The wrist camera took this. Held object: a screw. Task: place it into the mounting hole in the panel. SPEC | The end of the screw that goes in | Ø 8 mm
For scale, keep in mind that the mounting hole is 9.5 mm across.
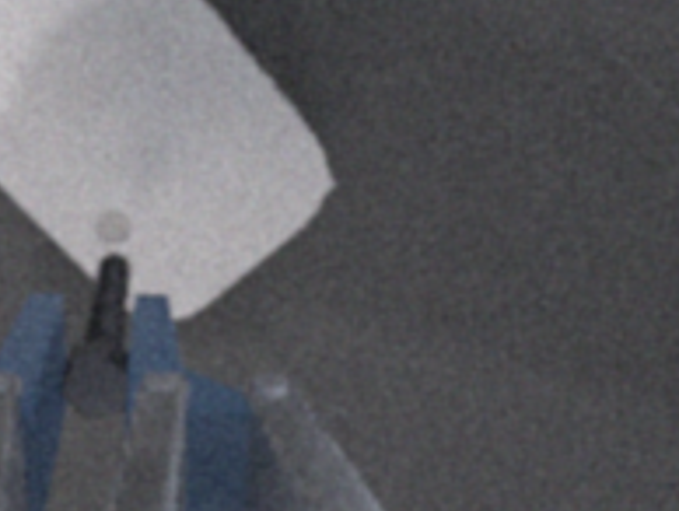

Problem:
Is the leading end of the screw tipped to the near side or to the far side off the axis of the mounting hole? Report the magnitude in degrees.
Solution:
1° to the near side

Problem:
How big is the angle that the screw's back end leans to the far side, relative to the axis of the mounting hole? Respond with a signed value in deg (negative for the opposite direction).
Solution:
1
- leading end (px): (114, 267)
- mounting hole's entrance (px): (112, 226)
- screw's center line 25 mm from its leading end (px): (108, 314)
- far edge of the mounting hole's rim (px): (110, 243)
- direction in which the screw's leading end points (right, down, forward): [0.00, -0.44, 0.90]

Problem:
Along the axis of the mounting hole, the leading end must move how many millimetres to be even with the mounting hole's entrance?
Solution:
Unclear from this far: probably 21 to 45 mm. A closer look would settle it.
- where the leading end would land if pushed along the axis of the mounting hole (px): (120, 227)
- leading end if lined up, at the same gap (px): (105, 267)
